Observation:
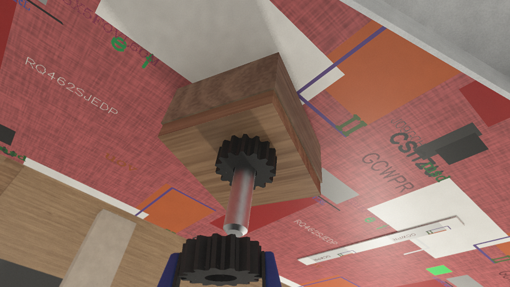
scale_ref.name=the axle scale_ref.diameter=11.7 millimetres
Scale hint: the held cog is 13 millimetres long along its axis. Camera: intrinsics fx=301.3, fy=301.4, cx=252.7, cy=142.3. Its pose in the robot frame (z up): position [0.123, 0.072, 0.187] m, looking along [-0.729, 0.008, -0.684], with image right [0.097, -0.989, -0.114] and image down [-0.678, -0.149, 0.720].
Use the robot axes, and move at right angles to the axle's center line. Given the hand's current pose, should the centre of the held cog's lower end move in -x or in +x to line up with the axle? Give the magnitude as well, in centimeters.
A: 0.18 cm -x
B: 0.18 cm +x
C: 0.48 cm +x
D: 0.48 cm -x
D
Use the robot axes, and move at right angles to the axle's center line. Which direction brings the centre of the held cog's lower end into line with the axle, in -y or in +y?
-y
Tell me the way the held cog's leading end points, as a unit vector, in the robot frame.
[0.12, 0.13, -0.98]
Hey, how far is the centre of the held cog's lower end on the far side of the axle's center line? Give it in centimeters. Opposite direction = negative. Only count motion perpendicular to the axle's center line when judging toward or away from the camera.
-0.47
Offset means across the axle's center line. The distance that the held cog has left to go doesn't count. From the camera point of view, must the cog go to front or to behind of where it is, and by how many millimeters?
To behind, 4.7 mm
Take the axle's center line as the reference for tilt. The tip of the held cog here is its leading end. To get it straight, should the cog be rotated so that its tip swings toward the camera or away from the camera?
Away from the camera
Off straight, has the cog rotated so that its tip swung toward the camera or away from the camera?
Toward the camera
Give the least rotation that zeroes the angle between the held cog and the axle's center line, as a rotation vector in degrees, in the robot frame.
[-8, 7, 0]
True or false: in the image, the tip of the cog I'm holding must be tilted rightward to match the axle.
True
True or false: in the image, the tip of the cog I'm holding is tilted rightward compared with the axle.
False
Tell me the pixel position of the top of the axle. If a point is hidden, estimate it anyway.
(234, 233)
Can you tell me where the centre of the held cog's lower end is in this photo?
(222, 246)
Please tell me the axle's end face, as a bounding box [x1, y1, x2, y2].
[226, 229, 242, 237]
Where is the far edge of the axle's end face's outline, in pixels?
(233, 237)
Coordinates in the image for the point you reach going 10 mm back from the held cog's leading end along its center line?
(221, 270)
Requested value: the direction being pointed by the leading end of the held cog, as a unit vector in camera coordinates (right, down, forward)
[-0.01, -0.81, 0.58]
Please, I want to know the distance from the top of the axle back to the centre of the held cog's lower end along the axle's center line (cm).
0.91
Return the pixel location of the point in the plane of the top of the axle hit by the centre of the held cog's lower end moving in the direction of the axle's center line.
(226, 227)
